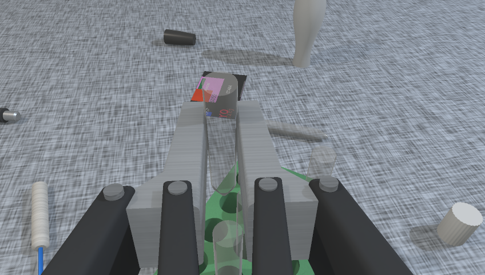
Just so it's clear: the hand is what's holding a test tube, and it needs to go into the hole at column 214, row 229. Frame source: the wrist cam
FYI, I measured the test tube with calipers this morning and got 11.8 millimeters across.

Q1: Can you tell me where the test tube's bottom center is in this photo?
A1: x=224, y=193

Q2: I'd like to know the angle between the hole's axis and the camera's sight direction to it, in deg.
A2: 32

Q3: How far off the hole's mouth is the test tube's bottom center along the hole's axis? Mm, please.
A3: 21.6 mm

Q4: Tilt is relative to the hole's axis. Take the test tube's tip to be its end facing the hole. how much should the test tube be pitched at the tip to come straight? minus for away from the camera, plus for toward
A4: +9°

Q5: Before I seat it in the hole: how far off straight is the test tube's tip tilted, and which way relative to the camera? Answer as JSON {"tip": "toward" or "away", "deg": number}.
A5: {"tip": "away", "deg": 9}

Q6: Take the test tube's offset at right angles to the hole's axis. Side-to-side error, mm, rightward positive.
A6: 5.9 mm

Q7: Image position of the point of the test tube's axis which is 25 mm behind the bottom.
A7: x=222, y=164

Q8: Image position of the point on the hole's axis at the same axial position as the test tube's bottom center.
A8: x=212, y=204

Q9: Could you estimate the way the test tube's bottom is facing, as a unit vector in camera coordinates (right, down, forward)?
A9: [-0.02, 0.62, 0.78]

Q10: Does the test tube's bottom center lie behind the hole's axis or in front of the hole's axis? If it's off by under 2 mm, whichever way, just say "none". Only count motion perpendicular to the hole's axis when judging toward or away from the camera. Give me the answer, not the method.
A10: Behind

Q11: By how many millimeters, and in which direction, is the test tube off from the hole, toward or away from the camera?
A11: 6.4 mm away from the camera

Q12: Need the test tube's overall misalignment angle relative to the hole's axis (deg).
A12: 9
